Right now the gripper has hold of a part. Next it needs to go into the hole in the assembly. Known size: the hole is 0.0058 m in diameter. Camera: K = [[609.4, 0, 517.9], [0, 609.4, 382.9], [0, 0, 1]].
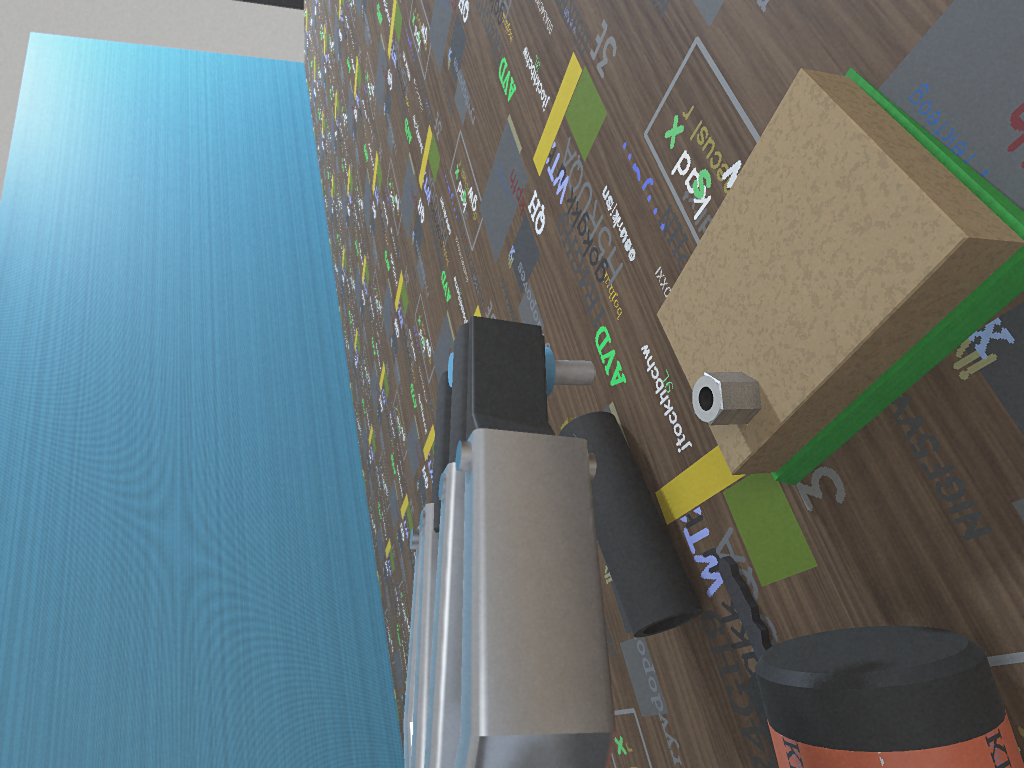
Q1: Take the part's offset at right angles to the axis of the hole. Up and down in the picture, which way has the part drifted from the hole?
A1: Up
